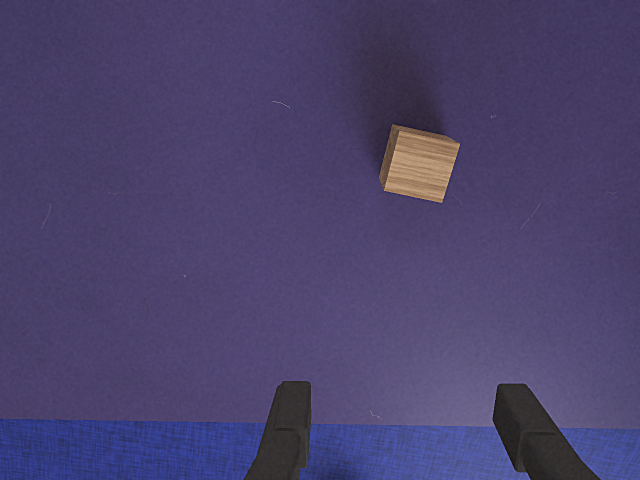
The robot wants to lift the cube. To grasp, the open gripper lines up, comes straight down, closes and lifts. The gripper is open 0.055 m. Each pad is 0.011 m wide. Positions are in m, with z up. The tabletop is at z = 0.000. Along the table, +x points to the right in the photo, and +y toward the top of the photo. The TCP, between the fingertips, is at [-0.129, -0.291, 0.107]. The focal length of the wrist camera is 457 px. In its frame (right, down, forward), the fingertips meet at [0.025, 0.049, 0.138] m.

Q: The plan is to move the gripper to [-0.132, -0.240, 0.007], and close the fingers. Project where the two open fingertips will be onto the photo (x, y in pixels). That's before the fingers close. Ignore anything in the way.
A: [316, 170] and [434, 169]

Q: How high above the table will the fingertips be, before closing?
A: 0.007 m

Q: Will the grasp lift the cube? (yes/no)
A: no

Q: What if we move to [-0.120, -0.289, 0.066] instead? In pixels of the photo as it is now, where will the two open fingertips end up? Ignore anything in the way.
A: [341, 325] and [485, 326]

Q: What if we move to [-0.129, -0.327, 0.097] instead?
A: [313, 467] and [472, 470]

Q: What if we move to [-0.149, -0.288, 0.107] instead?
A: [246, 391] and [429, 394]

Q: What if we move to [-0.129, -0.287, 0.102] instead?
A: [311, 379] and [490, 381]

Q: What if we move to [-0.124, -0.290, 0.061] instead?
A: [332, 321] and [471, 322]

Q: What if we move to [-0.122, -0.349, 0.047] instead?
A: [333, 415] and [451, 417]

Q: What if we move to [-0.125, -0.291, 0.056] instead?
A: [327, 316] and [463, 317]
